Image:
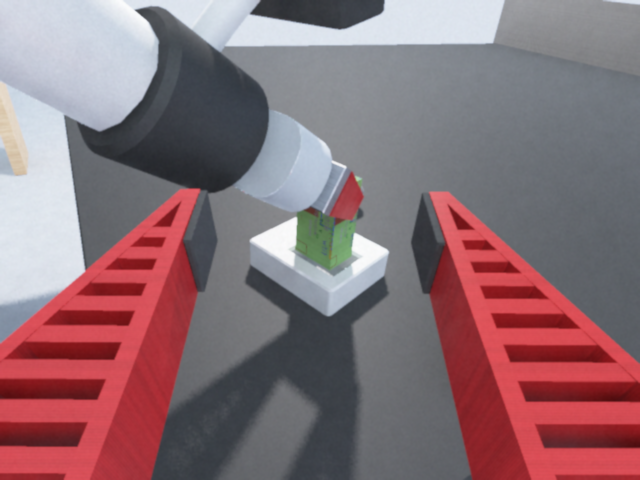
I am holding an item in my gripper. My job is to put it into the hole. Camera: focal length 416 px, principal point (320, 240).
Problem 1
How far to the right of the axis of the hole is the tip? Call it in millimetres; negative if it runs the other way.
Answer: -1.7
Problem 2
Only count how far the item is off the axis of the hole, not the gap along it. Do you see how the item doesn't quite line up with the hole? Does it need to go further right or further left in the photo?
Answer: It needs to go further right.
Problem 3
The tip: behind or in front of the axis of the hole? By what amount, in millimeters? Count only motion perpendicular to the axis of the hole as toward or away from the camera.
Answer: 0.8 mm in front
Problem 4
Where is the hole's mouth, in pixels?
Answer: (325, 252)
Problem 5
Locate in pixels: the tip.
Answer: (323, 253)
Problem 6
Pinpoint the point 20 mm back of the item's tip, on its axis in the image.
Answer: (325, 230)
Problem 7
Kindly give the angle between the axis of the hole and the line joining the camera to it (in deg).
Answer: 54.8
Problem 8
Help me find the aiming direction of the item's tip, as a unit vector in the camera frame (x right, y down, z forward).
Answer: [-0.07, 0.83, 0.55]
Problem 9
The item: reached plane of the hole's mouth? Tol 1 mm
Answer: Yes
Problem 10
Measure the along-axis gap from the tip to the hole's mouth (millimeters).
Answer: 0.1
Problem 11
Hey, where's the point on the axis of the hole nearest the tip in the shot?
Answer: (325, 252)
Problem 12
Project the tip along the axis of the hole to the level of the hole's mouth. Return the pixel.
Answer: (323, 253)
